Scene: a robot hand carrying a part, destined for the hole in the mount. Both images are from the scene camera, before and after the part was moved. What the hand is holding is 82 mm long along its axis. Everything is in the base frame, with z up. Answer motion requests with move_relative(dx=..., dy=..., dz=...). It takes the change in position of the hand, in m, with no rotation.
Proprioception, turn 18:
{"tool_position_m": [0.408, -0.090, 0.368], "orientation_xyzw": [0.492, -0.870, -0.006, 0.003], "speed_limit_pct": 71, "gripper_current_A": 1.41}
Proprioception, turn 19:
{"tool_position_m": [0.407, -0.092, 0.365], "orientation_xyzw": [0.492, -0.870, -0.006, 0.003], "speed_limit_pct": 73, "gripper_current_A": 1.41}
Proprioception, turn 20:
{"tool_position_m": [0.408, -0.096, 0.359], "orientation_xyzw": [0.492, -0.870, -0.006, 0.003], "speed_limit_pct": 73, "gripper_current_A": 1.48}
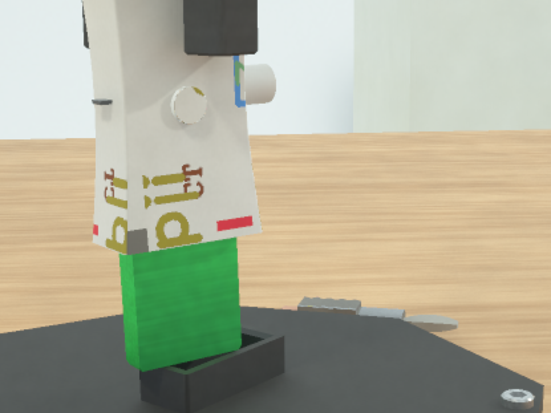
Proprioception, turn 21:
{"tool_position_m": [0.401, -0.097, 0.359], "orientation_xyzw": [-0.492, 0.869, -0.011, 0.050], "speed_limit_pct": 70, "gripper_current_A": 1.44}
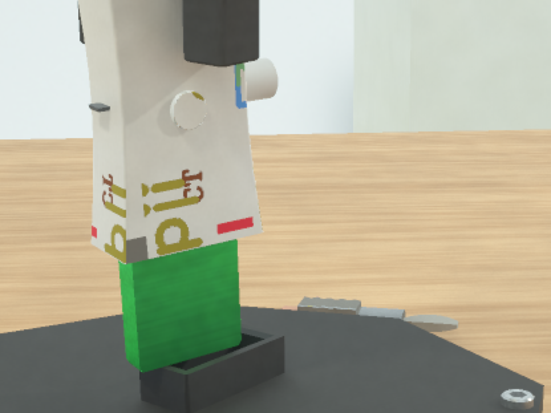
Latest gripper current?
1.44 A
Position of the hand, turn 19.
[0.407, -0.092, 0.365]
